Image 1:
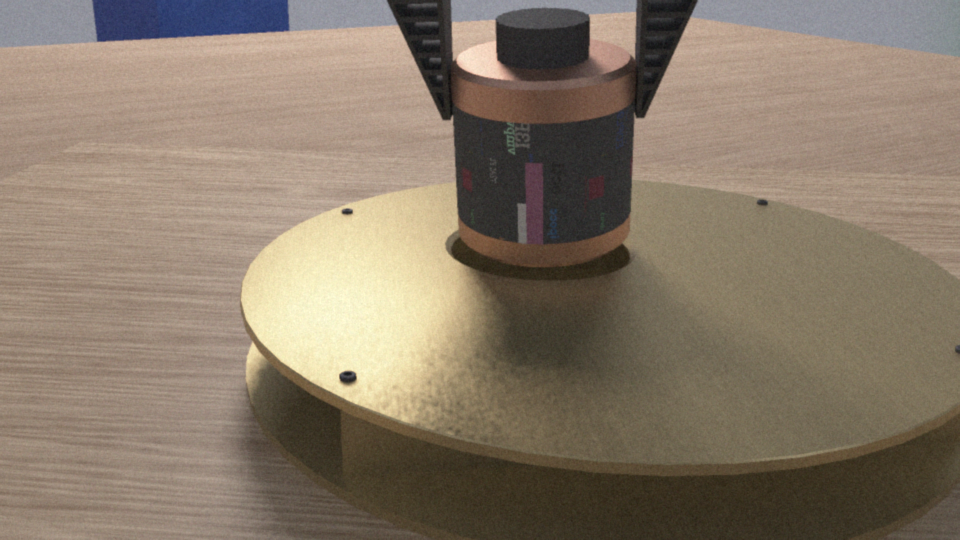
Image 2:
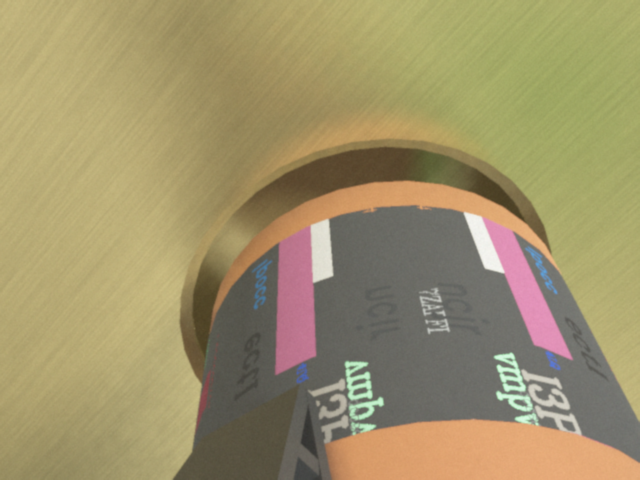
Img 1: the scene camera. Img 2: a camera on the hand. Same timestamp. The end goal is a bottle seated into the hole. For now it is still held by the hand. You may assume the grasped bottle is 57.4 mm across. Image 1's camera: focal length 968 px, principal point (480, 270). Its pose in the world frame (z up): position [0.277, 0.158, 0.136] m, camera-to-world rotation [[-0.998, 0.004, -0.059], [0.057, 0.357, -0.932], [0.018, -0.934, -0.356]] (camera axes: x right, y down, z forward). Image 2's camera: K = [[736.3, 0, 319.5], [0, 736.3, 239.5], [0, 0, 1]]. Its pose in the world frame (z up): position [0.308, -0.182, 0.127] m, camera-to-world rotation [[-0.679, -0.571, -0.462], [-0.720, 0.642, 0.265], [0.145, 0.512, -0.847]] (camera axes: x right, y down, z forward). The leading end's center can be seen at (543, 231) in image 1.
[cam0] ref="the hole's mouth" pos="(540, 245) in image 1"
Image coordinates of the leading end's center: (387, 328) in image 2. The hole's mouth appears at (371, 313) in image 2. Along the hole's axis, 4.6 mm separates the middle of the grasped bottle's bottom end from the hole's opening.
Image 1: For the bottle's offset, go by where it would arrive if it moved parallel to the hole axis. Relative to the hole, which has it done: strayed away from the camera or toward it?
away
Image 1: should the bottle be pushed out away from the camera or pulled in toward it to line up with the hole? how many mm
pulled in toward the camera, 1.5 mm
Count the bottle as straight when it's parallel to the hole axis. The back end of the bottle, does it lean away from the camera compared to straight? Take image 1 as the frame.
No
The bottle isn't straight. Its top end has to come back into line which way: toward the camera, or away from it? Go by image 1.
away
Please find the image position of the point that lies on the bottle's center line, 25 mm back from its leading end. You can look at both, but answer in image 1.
(543, 161)
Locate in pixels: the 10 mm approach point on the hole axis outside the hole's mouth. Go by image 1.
(541, 217)
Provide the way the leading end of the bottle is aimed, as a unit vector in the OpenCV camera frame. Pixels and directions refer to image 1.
[0.03, 0.89, 0.45]
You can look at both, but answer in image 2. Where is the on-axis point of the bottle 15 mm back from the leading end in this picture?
(398, 393)
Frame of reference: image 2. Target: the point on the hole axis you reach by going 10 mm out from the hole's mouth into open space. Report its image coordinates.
(384, 351)
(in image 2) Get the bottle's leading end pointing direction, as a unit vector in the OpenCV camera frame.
[-0.03, -0.54, 0.84]
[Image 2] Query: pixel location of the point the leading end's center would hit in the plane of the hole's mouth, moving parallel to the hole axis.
(381, 311)
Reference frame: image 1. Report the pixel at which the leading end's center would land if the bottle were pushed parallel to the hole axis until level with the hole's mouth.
(543, 244)
